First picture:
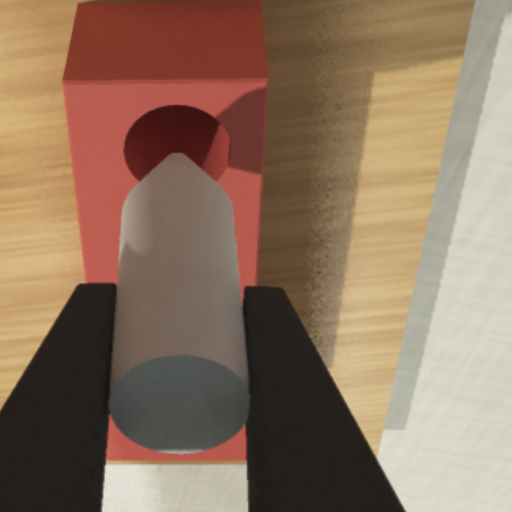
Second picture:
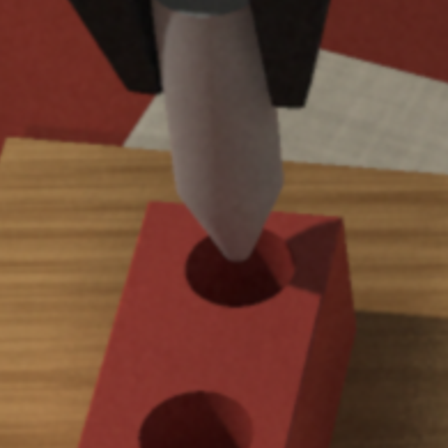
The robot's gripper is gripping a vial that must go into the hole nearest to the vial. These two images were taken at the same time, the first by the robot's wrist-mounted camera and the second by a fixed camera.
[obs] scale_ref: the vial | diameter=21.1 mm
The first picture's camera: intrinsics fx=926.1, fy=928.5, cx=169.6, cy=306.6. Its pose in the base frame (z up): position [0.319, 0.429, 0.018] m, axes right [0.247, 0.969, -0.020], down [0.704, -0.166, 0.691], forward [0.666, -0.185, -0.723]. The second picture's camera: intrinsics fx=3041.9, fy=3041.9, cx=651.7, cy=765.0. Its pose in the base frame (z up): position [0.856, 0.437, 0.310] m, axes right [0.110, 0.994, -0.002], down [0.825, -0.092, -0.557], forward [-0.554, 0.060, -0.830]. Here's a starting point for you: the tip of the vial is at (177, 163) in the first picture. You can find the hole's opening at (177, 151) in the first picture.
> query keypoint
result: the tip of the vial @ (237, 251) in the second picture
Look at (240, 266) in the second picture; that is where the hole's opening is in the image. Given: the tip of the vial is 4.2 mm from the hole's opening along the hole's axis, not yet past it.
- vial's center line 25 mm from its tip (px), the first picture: (177, 236)
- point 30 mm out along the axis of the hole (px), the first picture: (174, 245)
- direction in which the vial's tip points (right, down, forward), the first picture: [0.00, -0.65, 0.76]
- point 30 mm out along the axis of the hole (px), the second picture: (222, 158)
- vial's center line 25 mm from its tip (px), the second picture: (227, 157)
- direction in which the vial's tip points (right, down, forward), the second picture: [-0.03, 0.60, 0.80]
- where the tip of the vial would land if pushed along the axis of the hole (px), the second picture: (240, 266)
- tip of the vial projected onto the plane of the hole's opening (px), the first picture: (177, 152)
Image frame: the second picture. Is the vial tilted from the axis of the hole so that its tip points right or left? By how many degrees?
2.2 degrees left
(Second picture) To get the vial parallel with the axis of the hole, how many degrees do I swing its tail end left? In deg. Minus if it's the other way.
2.2
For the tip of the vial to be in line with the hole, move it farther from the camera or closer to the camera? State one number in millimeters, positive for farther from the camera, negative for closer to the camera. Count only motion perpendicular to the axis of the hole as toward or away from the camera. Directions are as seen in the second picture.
0.1
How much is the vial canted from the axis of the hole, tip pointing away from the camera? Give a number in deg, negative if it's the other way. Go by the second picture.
-2.7
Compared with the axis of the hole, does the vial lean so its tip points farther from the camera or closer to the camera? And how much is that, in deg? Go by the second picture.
2.7 degrees closer
